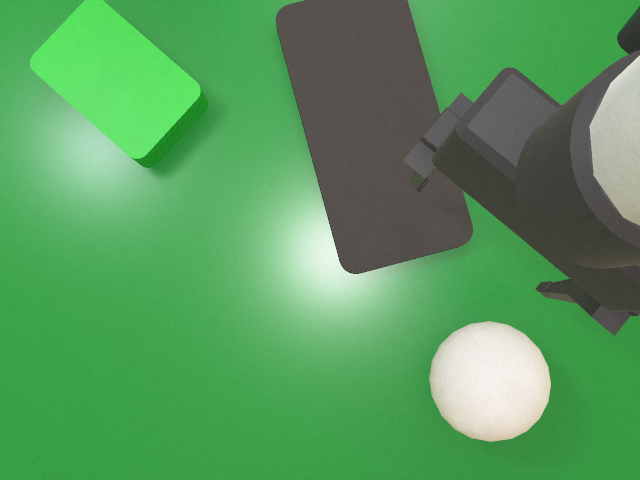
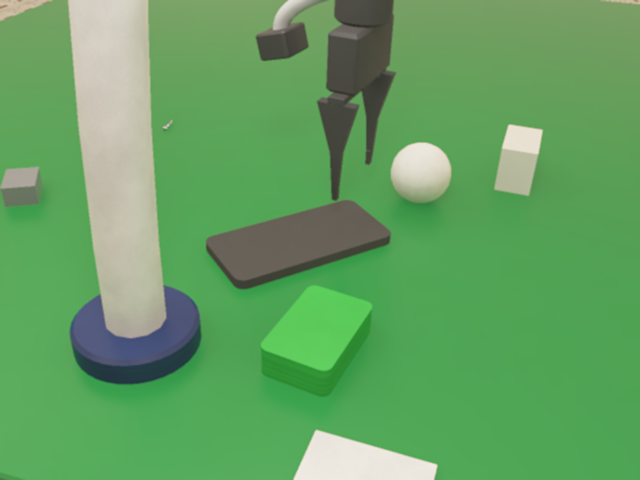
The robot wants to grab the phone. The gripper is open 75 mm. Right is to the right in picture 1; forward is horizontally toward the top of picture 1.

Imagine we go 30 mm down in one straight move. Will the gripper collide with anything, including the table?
Yes.
